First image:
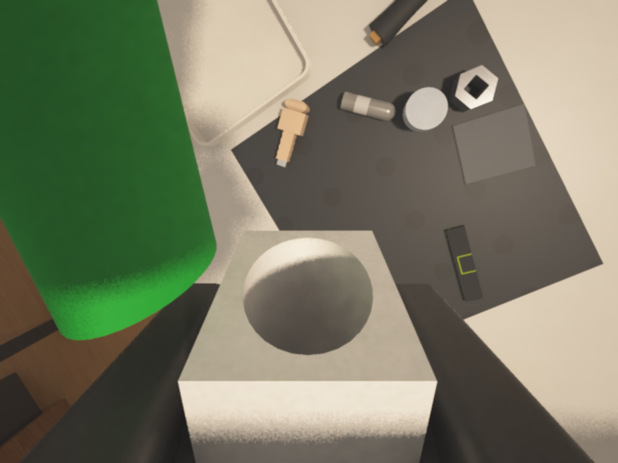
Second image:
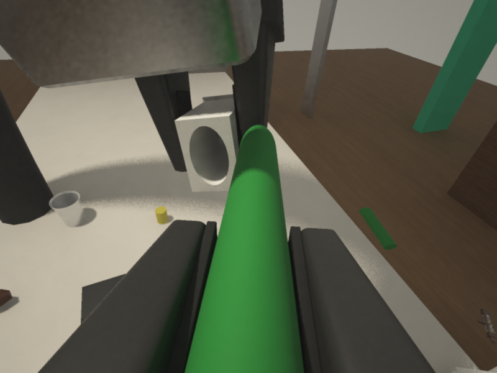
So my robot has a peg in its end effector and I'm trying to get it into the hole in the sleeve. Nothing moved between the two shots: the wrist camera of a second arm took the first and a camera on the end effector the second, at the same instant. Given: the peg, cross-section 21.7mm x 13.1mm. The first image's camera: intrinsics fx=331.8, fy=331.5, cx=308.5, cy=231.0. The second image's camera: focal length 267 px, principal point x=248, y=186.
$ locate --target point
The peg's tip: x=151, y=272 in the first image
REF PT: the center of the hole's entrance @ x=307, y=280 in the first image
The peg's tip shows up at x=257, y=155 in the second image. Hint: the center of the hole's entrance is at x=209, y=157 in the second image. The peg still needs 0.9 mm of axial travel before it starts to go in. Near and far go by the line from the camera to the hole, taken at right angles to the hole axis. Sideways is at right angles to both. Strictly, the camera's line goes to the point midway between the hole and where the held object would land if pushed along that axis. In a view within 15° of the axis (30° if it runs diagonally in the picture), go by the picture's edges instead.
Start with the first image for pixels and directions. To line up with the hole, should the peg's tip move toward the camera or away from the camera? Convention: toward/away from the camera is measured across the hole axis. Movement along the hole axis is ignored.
Toward
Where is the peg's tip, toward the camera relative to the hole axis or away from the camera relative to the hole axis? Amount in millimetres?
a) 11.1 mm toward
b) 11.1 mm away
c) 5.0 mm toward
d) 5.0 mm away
d
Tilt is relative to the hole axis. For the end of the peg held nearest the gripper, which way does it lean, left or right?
left
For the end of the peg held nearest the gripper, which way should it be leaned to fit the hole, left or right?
right
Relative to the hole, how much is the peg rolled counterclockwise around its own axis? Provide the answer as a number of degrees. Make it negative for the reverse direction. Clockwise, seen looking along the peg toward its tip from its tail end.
-9
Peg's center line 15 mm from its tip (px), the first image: x=104, y=138
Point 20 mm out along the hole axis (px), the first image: x=308, y=92
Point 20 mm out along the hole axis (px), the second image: x=190, y=182
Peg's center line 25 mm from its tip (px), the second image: x=255, y=189
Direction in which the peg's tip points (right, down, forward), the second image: [0.05, -0.46, 0.89]
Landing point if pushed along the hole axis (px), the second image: x=257, y=154
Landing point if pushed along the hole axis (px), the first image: x=152, y=279
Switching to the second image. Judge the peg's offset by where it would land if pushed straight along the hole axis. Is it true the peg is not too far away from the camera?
Yes
